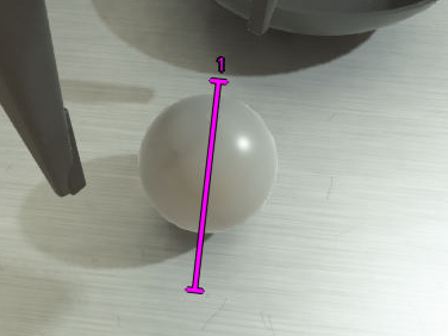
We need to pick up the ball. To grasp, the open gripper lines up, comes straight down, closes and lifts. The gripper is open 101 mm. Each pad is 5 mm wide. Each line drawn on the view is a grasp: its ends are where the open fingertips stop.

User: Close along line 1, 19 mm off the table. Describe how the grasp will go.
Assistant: It's held firmly, and lifts cleanly.
